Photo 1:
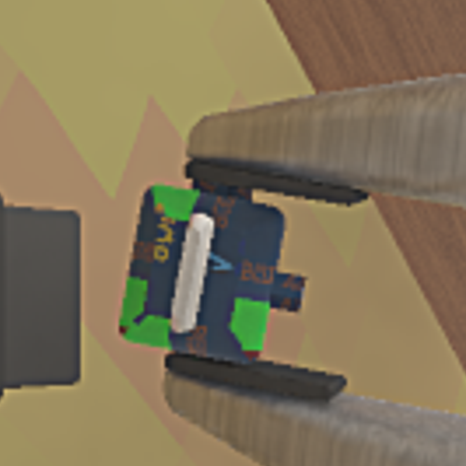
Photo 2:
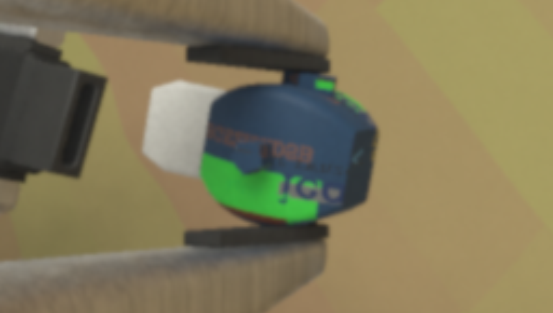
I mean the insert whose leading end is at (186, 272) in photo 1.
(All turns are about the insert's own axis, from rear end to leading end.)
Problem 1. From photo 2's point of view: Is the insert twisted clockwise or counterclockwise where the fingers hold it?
Counterclockwise
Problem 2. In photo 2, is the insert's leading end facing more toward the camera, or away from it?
Away
